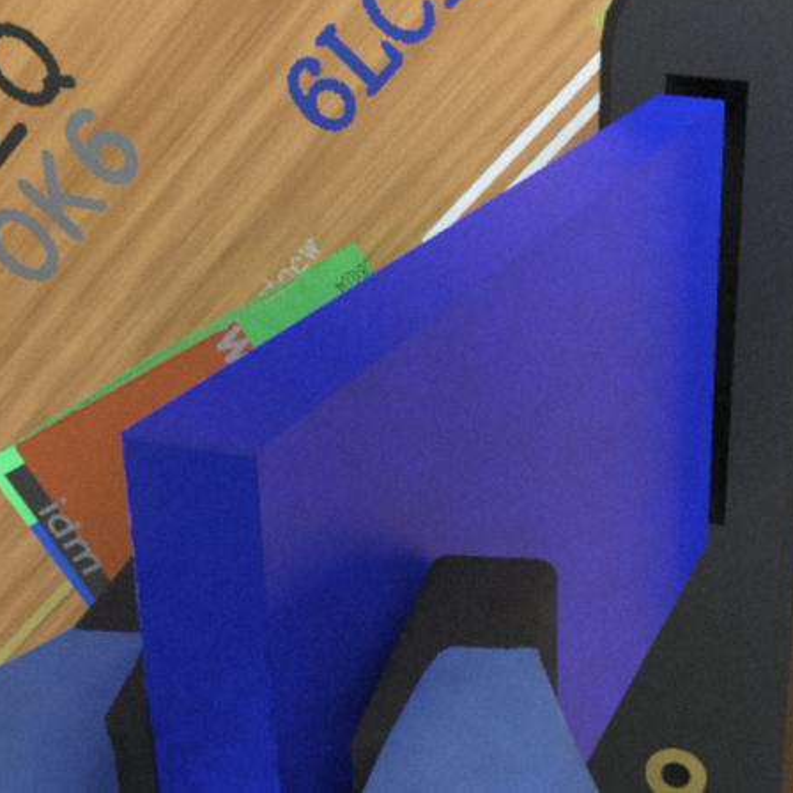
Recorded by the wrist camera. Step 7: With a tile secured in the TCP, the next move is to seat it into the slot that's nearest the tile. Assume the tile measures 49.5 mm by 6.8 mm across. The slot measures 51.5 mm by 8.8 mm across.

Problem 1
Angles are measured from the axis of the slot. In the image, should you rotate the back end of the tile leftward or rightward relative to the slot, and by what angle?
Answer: Rightward, 3°
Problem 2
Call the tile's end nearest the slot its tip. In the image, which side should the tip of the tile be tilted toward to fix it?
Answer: Left
